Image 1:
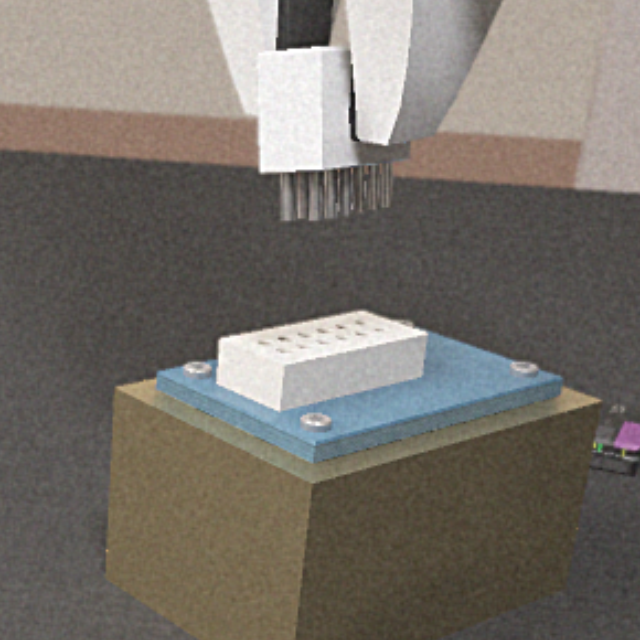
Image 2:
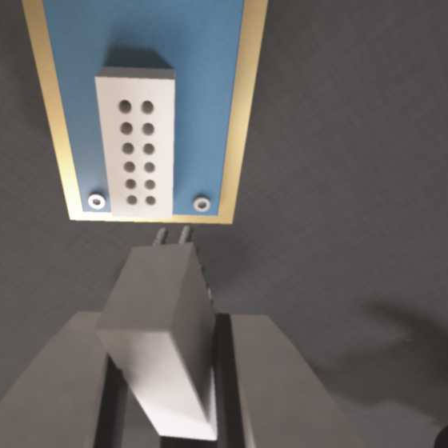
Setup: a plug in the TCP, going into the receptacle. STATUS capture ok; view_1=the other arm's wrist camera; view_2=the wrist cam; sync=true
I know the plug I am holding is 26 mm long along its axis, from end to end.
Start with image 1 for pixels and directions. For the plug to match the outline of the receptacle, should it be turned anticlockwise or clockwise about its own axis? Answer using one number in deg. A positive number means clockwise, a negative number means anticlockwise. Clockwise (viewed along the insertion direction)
17

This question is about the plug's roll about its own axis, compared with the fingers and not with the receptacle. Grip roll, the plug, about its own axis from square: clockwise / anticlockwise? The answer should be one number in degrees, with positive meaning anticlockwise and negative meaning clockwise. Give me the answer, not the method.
17

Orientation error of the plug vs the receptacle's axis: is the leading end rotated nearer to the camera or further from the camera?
nearer

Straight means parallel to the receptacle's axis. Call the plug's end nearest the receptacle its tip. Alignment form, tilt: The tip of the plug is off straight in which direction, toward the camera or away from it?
The tip is off straight by 8° toward the camera.

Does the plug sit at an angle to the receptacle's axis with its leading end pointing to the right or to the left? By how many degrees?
right, 7°

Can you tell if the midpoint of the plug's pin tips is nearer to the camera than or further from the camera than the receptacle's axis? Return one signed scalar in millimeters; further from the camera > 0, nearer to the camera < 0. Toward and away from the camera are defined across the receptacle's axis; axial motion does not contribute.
-19

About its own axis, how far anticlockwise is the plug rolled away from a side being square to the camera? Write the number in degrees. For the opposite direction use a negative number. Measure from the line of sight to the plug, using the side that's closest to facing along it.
-28
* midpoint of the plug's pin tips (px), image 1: [339, 213]
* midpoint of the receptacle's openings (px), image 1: [325, 336]
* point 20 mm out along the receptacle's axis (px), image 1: [337, 231]
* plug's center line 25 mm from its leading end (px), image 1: [336, 58]
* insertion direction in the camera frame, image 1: [-0.04, 0.91, 0.40]
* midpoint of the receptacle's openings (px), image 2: [139, 158]
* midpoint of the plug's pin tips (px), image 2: [191, 277]
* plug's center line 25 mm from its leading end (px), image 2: [164, 386]
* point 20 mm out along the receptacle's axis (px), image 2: [129, 202]
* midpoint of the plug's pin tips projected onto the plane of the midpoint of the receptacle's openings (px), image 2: [189, 206]
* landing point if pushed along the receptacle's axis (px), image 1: [321, 368]
